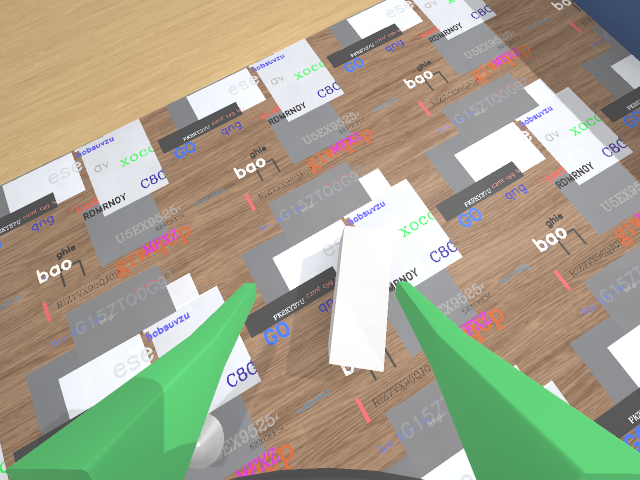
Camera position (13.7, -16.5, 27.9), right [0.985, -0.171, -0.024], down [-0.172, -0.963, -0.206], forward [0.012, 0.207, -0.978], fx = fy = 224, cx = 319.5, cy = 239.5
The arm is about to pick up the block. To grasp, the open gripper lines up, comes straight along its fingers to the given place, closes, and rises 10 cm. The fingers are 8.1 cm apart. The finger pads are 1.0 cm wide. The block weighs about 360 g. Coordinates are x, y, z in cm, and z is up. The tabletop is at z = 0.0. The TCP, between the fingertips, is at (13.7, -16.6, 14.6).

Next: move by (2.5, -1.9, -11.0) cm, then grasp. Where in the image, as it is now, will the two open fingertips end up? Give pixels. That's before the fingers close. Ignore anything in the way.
(313, 302) and (391, 301)

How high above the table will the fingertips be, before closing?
3.6 cm

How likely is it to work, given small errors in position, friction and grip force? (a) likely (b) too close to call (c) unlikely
a

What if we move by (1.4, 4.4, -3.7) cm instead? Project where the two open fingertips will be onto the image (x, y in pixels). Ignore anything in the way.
(281, 229) and (385, 228)

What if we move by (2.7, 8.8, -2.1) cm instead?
(286, 165) and (394, 163)

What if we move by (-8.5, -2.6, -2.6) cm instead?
(146, 350) and (267, 349)

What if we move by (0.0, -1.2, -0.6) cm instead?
(261, 309) and (397, 308)

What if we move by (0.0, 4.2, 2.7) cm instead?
(230, 205) and (392, 202)

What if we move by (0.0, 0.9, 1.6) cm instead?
(244, 271) and (401, 269)

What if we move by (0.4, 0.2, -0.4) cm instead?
(263, 284) and (399, 283)
